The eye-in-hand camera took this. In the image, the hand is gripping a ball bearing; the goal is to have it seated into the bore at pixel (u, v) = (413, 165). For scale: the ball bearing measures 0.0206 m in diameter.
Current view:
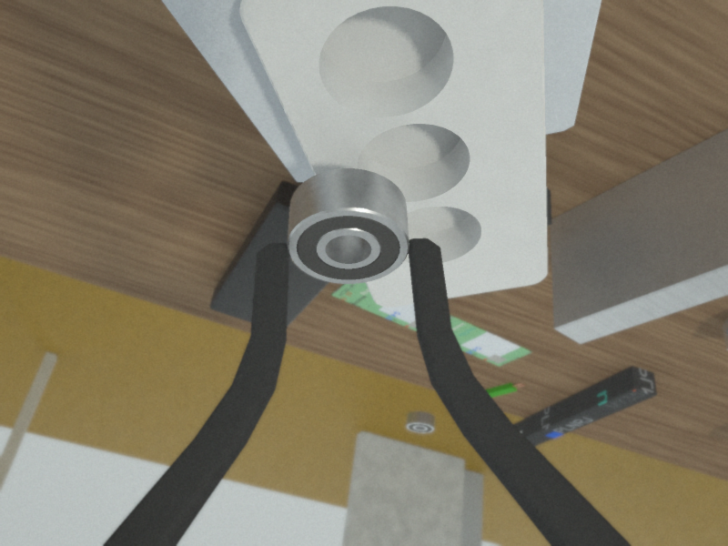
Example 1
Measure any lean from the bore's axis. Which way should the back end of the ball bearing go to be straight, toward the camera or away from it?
Away from the camera, by 2.9°.

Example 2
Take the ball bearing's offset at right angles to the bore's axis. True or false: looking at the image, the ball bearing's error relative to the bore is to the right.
False

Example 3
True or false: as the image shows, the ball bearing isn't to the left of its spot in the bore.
False

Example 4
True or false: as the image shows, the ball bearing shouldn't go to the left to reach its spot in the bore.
True
